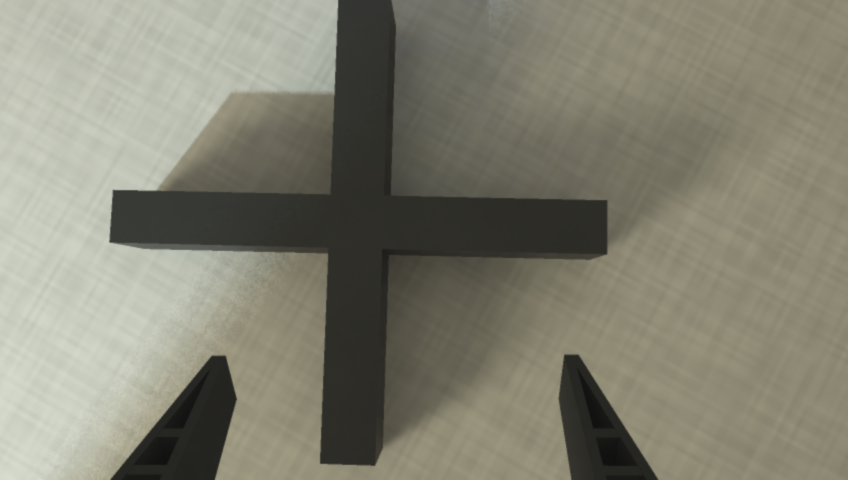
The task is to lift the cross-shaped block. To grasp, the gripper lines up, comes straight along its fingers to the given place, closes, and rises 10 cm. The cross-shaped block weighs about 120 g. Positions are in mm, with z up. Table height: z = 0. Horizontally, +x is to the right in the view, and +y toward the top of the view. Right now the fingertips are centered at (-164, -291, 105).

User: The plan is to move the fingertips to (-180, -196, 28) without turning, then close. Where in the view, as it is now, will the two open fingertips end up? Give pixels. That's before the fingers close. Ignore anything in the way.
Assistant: (265, 55) and (466, 52)

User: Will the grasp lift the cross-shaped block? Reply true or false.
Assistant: true
